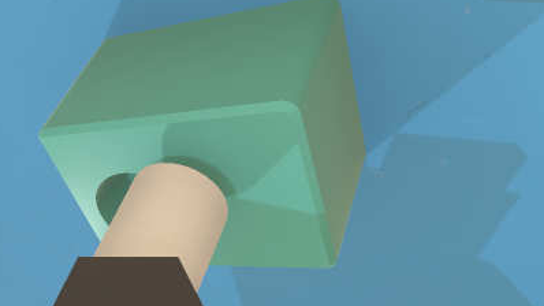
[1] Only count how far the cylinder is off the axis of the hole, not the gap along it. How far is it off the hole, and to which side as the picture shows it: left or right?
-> 5.3 mm to the right
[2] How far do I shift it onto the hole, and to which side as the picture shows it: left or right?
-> 5.3 mm to the left
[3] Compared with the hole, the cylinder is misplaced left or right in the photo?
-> Right
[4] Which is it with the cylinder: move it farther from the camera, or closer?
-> Move it farther from the camera, 14.8 mm.
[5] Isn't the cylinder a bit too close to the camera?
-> Yes
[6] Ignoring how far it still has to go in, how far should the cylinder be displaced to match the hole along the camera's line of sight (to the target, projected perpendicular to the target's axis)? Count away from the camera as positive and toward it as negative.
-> +14.8 mm
